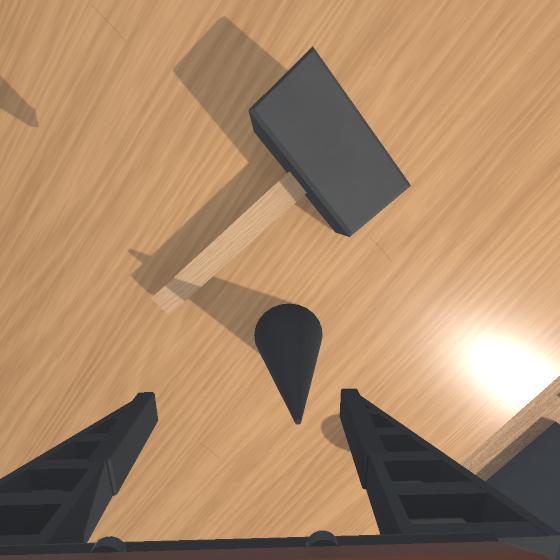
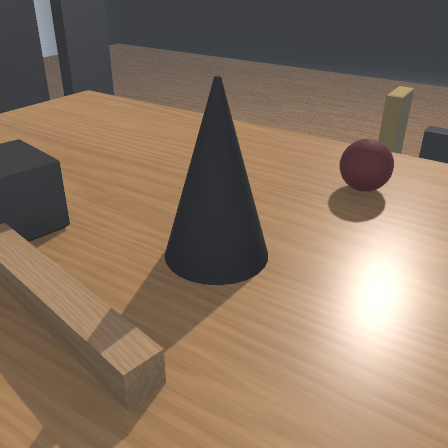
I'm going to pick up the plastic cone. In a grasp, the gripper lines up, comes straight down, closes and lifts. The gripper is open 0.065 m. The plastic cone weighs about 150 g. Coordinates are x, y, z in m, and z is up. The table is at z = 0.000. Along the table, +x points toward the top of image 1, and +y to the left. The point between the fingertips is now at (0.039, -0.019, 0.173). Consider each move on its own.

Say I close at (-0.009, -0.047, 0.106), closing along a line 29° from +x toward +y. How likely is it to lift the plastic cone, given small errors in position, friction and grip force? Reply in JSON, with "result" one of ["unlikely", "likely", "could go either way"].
{"result": "could go either way"}

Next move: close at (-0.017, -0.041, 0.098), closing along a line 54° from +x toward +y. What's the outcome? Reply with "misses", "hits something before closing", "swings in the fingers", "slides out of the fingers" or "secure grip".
secure grip

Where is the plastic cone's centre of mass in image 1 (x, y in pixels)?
(290, 350)

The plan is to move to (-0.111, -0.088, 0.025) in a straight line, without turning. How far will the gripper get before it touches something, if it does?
All the way

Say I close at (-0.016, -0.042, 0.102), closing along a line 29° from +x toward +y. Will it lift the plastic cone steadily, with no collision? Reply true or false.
true

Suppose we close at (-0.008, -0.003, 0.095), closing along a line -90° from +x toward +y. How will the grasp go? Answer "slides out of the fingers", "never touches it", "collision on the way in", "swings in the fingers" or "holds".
collision on the way in

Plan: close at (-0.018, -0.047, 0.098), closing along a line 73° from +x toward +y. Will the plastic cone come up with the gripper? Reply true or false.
true

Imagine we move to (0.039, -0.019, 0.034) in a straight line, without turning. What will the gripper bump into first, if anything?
Nothing

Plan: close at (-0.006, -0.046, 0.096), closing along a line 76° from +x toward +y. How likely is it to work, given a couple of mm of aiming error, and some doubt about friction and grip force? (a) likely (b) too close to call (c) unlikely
c

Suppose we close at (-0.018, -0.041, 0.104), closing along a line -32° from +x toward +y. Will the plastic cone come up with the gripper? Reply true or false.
true

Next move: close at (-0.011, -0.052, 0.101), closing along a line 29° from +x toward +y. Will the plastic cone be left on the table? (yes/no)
yes

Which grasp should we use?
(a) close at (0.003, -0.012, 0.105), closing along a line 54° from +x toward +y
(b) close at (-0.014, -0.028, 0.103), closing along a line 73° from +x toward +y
(b)

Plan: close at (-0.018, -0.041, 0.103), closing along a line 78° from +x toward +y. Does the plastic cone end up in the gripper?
Yes.
